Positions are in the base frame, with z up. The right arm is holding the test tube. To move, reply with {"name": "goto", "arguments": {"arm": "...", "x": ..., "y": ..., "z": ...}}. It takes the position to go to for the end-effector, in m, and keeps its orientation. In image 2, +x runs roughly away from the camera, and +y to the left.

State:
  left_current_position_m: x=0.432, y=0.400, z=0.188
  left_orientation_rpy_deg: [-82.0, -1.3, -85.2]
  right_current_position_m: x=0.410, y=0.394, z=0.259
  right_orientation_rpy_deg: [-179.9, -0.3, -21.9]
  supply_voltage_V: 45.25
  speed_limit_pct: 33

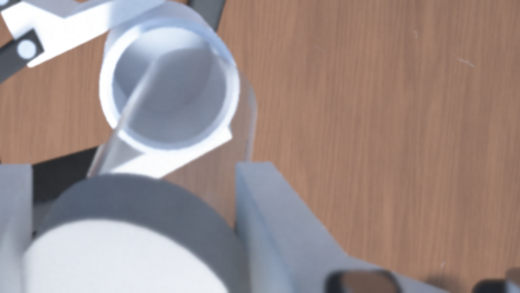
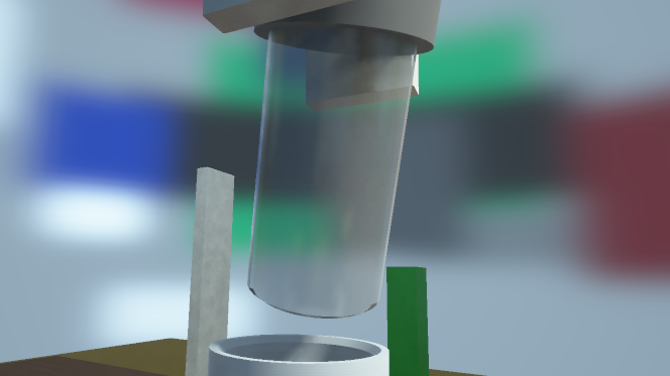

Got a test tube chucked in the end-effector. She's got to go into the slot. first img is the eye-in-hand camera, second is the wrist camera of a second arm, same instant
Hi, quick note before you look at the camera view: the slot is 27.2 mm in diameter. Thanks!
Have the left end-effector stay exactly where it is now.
{"name": "goto", "arguments": {"arm": "left", "x": 0.432, "y": 0.400, "z": 0.188}}
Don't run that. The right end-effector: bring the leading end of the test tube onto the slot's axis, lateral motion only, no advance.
{"name": "goto", "arguments": {"arm": "right", "x": 0.406, "y": 0.396, "z": 0.259}}
